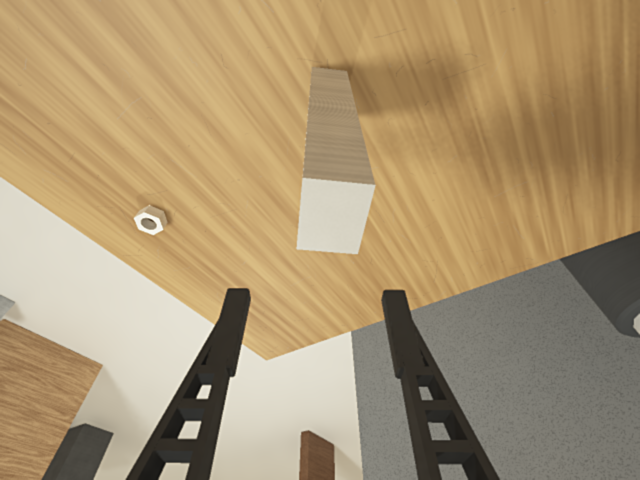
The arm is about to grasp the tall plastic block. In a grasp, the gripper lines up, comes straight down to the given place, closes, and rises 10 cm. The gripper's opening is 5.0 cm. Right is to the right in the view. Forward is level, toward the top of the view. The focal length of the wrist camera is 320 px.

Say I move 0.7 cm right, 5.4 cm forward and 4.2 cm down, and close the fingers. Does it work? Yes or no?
No
